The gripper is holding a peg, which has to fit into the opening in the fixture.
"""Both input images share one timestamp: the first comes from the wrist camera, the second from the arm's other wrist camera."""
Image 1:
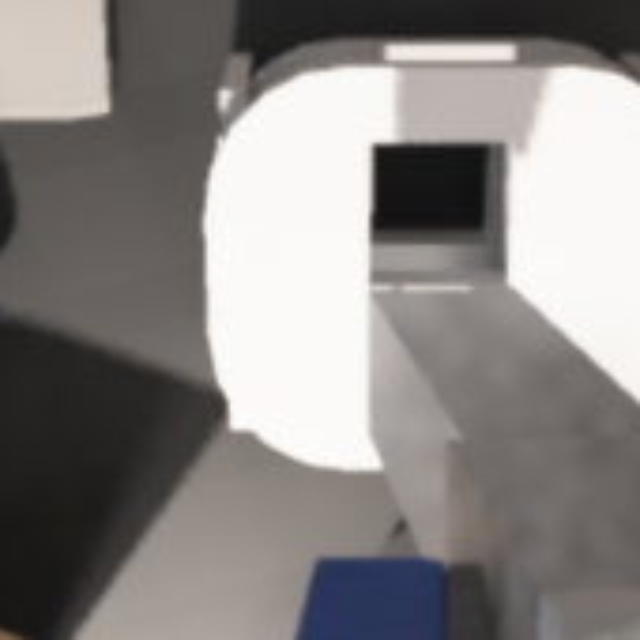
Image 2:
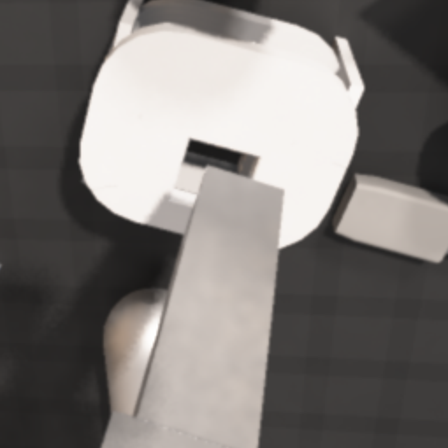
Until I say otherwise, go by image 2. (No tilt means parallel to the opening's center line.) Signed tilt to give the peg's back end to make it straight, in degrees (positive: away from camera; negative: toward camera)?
-2°
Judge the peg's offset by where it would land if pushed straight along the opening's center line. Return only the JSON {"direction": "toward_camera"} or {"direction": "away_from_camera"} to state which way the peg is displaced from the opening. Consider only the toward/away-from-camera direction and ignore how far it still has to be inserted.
{"direction": "toward_camera"}
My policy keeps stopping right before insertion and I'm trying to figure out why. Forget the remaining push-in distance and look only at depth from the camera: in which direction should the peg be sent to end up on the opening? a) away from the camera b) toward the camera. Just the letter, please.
a
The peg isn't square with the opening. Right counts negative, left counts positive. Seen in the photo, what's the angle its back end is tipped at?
6°
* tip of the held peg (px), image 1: (439, 361)
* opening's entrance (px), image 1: (440, 214)
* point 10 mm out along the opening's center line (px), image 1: (446, 232)
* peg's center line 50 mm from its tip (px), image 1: (539, 500)
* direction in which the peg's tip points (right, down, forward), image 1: [-0.14, -0.34, 0.93]
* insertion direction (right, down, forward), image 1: [-0.05, -0.41, 0.91]
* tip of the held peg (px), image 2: (233, 209)
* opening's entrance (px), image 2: (214, 179)
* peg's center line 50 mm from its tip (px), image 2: (198, 382)
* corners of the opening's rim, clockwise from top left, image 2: (189, 139), (259, 157), (237, 217), (170, 199)
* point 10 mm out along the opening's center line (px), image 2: (212, 199)
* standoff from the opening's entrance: 29.4 mm
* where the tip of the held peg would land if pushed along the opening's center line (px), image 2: (234, 146)
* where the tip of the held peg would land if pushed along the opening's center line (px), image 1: (421, 292)
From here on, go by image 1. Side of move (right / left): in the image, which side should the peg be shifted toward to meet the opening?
Right
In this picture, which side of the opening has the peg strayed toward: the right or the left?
It has strayed toward the left.
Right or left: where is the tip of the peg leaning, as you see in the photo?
left
